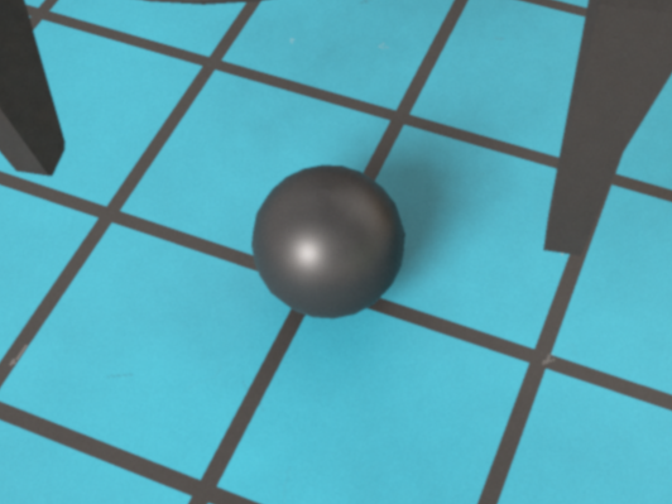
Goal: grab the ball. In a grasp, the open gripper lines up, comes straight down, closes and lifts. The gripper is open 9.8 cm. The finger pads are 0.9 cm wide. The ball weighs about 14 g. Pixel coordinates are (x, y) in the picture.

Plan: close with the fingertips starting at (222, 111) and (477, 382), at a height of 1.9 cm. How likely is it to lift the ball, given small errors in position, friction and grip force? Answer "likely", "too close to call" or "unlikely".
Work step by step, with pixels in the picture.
Way in: clear.
The fingers overlap it by 1.7 cm from their tips.
Width at the pads: 3.4 cm
Once gripped, the pads press on it about 10° from head-on.
Weight: about 14 g
Center of mass: (328, 242), 0.3 cm horizontally from the middle of where it's gripped
The pads can hold that.
Answer: likely
